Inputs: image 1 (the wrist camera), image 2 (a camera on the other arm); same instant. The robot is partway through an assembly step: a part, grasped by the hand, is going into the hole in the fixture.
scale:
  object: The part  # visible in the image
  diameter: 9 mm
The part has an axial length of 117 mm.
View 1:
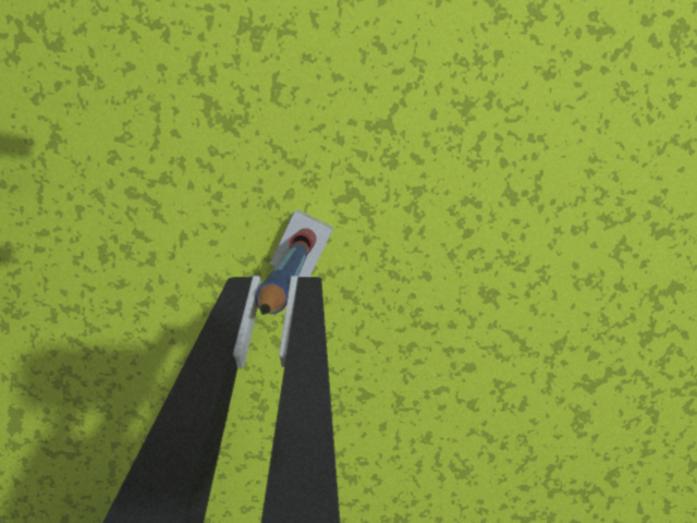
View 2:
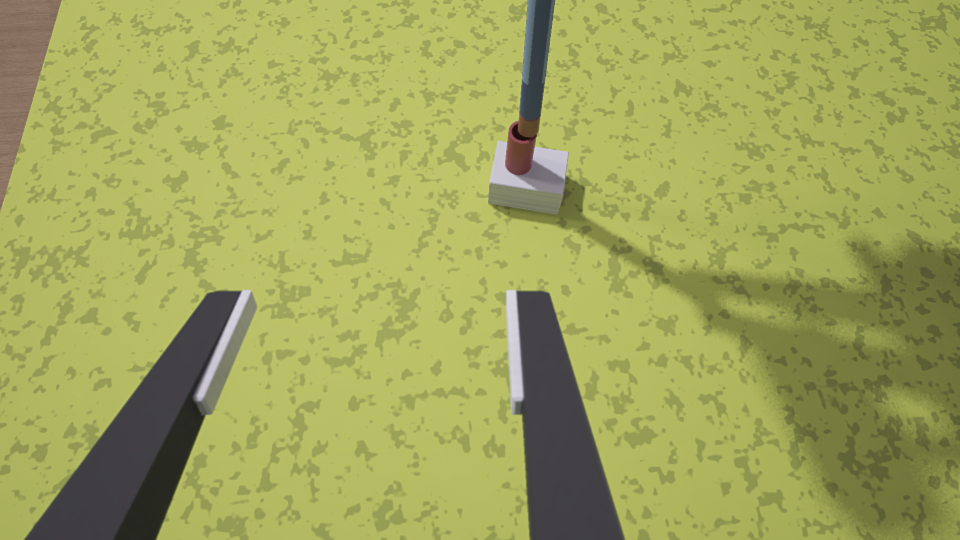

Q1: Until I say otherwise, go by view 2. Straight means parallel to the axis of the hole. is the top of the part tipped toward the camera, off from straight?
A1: no

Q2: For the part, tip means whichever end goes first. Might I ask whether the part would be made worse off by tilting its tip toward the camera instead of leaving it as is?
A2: Yes

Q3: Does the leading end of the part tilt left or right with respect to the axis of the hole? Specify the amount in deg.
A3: 2 deg right

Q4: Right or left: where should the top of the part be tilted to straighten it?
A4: right

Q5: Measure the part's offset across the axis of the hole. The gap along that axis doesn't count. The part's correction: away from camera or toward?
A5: Toward the camera.

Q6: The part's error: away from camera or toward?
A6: Away from the camera.

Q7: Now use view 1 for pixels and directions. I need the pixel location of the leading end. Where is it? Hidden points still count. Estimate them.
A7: [300, 249]

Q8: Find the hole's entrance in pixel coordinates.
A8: [300, 244]

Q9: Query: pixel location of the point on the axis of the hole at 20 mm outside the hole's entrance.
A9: [295, 250]

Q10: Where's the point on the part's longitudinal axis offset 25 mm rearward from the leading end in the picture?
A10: [296, 256]

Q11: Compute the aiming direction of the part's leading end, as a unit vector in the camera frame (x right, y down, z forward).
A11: [-0.04, -0.16, 0.99]

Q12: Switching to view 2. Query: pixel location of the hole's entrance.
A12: [522, 131]

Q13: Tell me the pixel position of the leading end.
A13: [528, 130]

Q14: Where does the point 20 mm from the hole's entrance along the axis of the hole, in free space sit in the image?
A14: [527, 99]

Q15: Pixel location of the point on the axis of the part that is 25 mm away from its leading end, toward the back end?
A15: [532, 87]

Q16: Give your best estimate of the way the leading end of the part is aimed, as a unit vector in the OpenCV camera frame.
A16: [0.01, 0.45, 0.89]

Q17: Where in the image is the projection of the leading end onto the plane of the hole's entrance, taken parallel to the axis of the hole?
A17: [528, 130]

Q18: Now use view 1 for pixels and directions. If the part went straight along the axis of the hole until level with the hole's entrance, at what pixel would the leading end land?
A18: [300, 249]

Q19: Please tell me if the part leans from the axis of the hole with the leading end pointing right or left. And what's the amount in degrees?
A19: 2 deg left

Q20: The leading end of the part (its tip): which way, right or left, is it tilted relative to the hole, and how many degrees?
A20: Left, 2°
